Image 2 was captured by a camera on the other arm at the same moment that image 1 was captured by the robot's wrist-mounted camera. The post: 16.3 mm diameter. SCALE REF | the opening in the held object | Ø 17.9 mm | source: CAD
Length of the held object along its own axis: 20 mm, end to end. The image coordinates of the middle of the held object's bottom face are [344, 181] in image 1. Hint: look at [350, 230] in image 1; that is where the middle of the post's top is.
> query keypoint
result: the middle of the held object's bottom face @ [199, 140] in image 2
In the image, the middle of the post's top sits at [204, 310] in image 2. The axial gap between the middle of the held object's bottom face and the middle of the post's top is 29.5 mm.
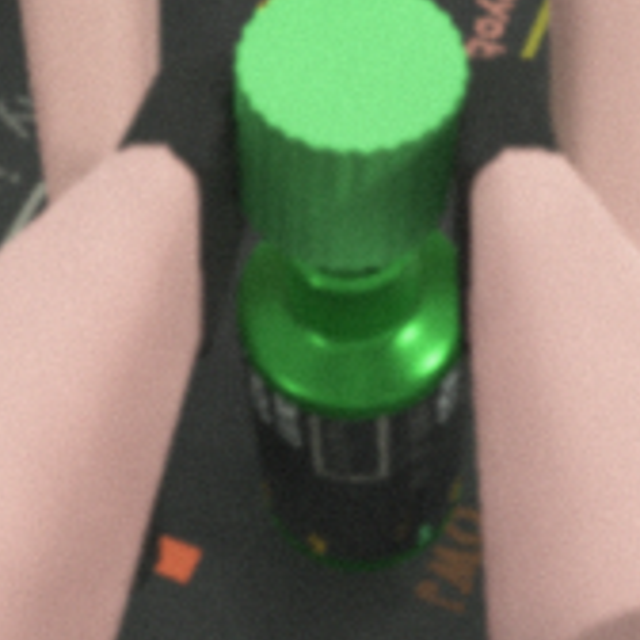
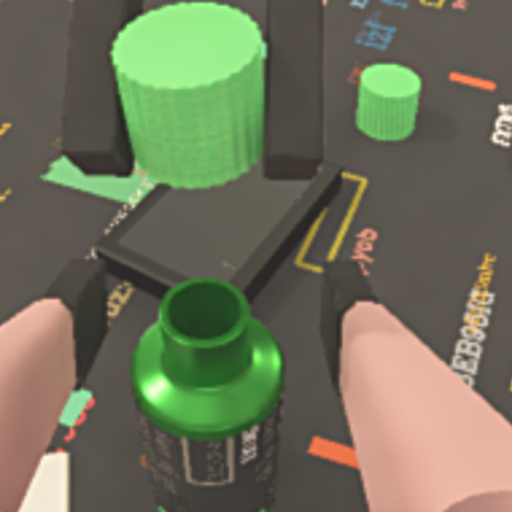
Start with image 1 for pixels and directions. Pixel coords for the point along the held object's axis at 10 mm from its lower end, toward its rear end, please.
[348, 122]
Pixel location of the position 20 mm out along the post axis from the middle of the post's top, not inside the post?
[345, 139]
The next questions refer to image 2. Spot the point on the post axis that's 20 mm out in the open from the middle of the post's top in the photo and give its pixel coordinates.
[200, 231]
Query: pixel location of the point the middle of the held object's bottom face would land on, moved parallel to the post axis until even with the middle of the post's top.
[205, 262]
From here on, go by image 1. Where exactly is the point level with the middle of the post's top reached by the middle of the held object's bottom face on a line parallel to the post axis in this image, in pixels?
[351, 316]
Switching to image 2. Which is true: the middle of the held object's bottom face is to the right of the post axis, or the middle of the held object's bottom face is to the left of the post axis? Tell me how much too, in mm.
0.6 mm right
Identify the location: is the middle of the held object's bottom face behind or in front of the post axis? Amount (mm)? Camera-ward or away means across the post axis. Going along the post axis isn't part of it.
11.5 mm behind
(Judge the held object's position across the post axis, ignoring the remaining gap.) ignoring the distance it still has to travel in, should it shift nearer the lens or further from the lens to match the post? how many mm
nearer the lens, 11.5 mm
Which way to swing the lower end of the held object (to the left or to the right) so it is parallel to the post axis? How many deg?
4° left
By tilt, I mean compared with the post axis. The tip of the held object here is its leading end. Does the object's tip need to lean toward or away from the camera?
It needs to lean toward the camera.
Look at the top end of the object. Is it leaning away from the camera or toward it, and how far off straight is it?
Toward the camera, 4 degrees
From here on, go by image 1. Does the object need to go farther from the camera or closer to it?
Farther from the camera, by 11.6 mm.
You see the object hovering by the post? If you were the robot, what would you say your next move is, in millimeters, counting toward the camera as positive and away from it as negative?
-11.6 mm
